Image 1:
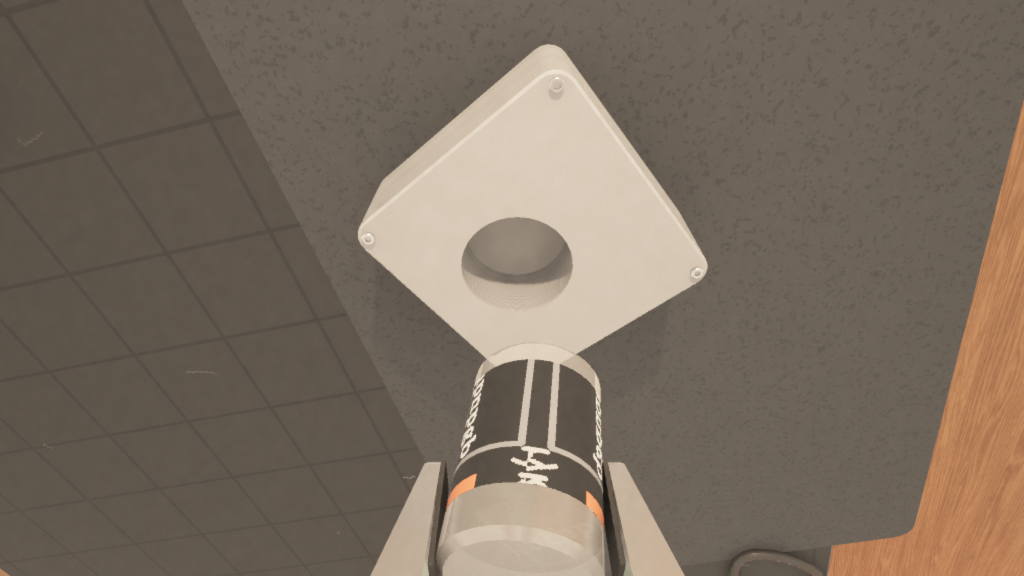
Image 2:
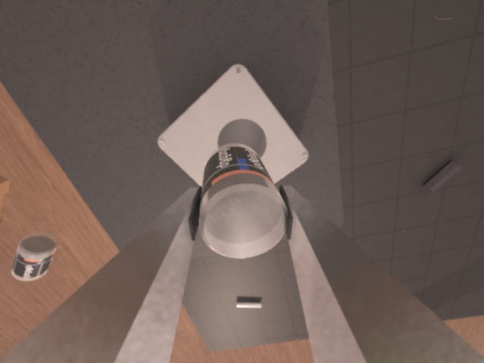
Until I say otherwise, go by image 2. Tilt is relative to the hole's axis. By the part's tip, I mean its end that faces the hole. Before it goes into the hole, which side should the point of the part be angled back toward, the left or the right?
It should be angled back toward the right.

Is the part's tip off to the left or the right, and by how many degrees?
The left, 6°

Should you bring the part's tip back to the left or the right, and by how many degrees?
The right, 6°

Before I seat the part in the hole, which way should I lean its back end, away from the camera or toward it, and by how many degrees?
Away from the camera, by 2 degrees.

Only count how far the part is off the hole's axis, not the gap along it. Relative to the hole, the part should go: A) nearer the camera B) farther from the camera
B

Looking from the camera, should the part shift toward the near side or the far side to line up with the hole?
Far side

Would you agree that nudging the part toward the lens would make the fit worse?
Yes

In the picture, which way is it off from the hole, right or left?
left

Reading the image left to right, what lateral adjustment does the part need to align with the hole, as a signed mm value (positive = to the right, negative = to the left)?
+5.9 mm

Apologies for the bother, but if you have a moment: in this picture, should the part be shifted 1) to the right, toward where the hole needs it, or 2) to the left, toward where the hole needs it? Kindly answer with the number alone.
1
